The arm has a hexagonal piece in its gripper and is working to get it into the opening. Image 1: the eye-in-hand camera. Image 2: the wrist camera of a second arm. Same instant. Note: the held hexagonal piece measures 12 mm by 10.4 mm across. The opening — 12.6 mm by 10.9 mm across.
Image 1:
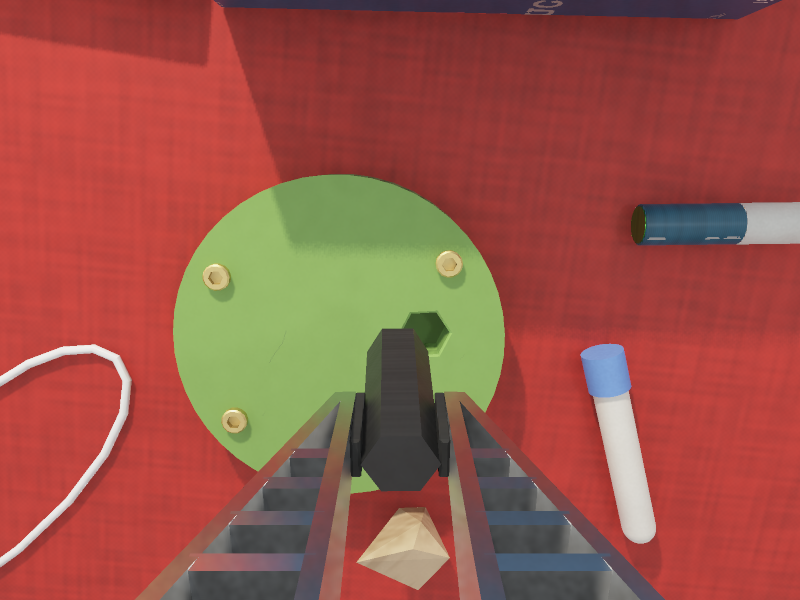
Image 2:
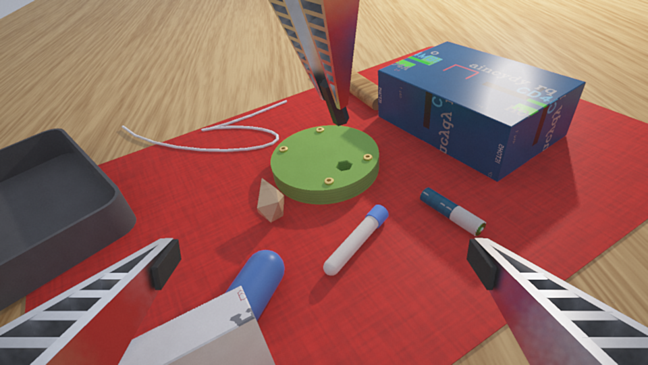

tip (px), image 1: (397, 351)
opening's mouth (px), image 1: (424, 334)
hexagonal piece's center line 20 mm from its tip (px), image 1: (399, 413)
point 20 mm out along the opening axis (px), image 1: (428, 359)
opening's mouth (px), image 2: (343, 165)
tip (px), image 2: (341, 120)
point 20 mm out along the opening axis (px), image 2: (341, 143)
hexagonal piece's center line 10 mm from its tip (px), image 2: (337, 109)
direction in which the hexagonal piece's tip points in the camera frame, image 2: [0.28, 0.63, 0.73]
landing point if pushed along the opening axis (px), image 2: (344, 158)
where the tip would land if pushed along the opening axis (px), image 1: (398, 311)

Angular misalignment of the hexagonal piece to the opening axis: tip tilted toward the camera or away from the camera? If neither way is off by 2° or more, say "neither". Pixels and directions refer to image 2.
away

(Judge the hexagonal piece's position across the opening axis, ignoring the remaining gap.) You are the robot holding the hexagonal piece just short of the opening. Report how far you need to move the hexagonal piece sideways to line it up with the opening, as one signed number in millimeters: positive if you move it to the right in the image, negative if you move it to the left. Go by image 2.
-1 mm

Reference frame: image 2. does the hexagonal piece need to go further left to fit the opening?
yes

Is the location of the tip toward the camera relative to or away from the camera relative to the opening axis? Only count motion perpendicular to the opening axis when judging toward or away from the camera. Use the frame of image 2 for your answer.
away

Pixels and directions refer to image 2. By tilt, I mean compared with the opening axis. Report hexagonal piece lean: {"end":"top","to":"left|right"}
{"end":"top","to":"left"}
